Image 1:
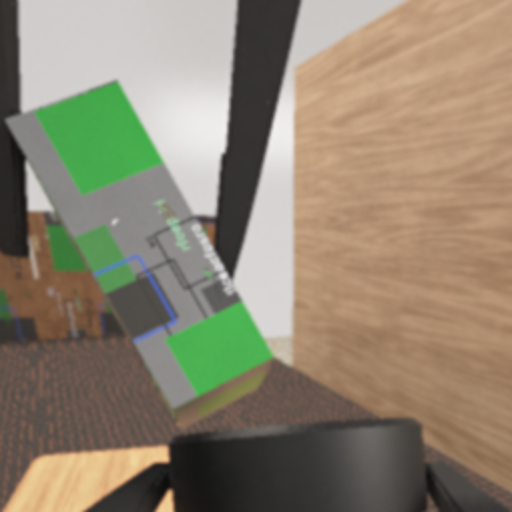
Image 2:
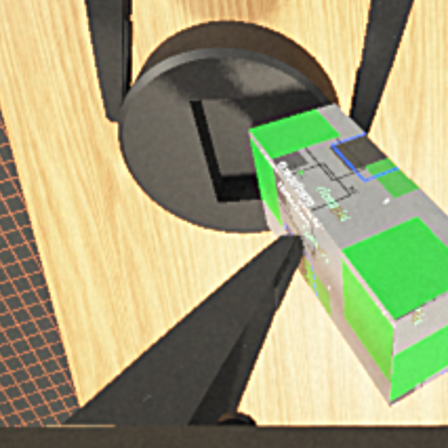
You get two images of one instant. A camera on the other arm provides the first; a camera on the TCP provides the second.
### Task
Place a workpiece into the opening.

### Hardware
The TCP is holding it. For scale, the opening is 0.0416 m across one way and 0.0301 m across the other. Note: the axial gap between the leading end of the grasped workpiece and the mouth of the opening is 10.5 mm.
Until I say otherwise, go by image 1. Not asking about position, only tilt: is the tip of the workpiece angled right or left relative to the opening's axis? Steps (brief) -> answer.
Tip at (222, 397)
50 mm back along its center line: (135, 247)
If it were straight, that would be at (207, 225)
The difference has a component of 74.2 px left
At about 3.5 px/mm, that's 74.2 / 3.5 = 21.2 mm
Its tail end leans asin(21.2 / 50) = 25° that way, so its tip points right
=> Right
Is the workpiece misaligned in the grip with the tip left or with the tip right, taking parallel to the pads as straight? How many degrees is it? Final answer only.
Right, 34°
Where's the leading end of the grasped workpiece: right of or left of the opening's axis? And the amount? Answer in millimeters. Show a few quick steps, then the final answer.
Tip at (222, 397), opening at (282, 428)
Gap along the axis ≈ 10.5 mm
Pushed straight in, it lands at (225, 433)
Its miss has a component of 57.2 px left
Scale that way ≈ 3.36 px/mm
Offset = 57.2 / 3.36 = 17.0 mm
=> Left, 17.0 mm
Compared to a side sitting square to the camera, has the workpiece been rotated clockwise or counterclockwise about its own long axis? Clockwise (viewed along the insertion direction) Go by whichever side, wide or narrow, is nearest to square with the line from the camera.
Counterclockwise
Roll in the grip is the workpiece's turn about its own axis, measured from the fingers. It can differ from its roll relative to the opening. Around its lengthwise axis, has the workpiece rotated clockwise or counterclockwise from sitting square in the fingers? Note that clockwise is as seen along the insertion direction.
Clockwise
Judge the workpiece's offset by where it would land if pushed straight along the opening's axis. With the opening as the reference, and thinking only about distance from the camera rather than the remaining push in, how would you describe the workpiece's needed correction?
Further from the camera
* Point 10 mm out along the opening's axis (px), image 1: (279, 395)
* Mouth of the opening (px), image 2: (249, 152)
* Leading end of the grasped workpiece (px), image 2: (299, 166)
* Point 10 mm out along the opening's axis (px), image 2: (247, 168)
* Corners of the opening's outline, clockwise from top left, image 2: (189, 101), (285, 95), (300, 196), (217, 203)
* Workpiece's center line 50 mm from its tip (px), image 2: (377, 262)
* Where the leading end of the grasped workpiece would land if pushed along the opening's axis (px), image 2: (299, 150)
